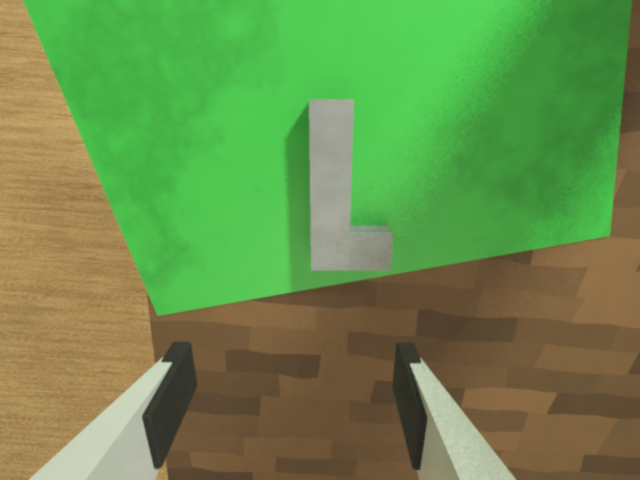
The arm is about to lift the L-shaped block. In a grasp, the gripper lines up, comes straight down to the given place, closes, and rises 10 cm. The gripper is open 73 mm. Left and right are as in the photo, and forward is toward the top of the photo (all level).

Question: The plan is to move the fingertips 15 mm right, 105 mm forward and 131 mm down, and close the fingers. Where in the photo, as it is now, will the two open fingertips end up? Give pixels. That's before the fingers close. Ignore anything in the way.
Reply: (270, 74) and (391, 74)

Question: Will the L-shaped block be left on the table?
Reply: Yes
